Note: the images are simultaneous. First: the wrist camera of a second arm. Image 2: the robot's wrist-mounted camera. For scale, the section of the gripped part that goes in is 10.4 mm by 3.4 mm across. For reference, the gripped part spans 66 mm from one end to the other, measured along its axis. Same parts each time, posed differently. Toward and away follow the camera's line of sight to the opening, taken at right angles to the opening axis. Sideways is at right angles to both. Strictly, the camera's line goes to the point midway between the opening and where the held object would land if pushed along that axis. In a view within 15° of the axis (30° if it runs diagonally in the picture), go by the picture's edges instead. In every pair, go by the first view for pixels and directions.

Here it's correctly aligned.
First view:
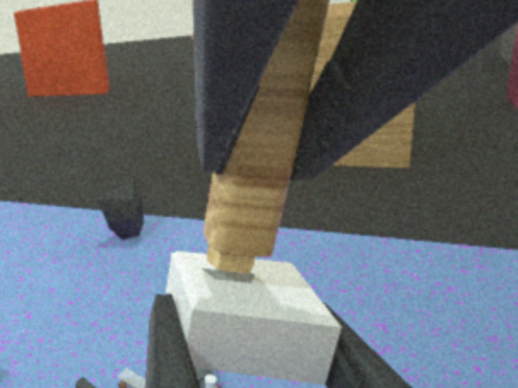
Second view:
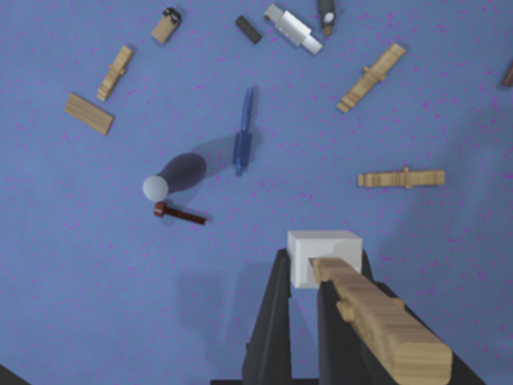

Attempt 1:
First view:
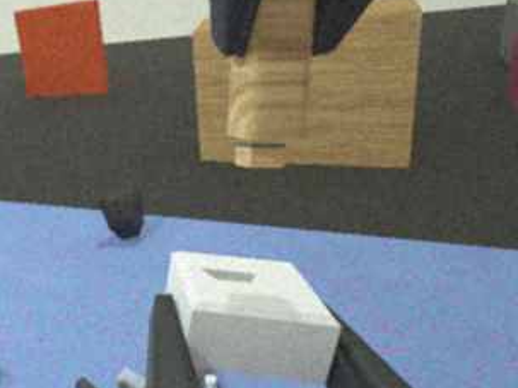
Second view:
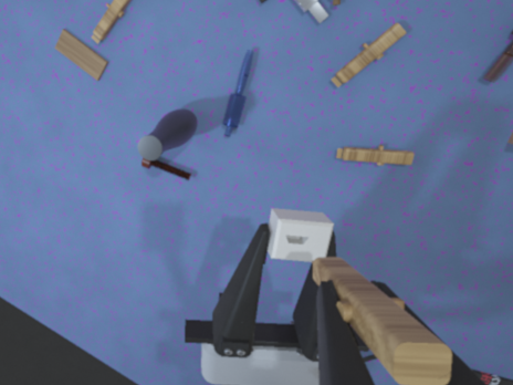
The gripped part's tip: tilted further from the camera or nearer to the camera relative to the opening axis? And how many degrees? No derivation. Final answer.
8.2 deg nearer
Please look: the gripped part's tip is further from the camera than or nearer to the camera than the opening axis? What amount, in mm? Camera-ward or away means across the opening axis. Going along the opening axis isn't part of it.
2.9 mm further
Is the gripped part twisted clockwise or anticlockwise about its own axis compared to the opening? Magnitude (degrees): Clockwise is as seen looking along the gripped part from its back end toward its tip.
6.7 deg anticlockwise
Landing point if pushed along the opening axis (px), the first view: (241, 272)

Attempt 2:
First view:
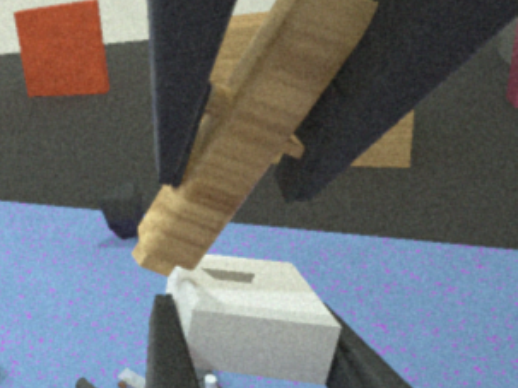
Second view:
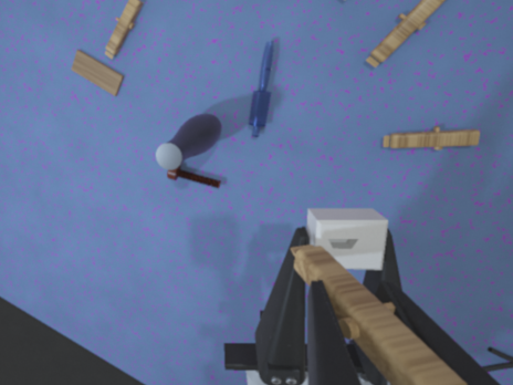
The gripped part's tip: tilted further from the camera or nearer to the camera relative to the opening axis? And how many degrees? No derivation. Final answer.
3.9 deg further
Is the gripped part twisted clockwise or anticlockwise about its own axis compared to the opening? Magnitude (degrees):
0.2 deg clockwise
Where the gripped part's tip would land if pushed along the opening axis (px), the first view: (152, 272)

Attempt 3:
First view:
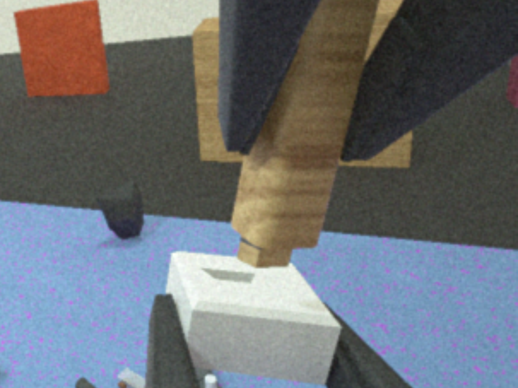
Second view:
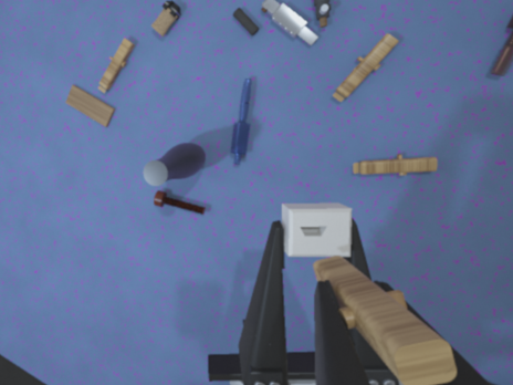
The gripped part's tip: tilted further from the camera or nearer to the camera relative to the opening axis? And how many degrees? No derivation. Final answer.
0.0 deg
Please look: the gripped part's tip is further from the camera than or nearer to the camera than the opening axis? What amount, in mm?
10.7 mm nearer
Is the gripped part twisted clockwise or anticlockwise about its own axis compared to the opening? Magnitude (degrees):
15.8 deg anticlockwise
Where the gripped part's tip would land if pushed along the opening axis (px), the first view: (256, 309)
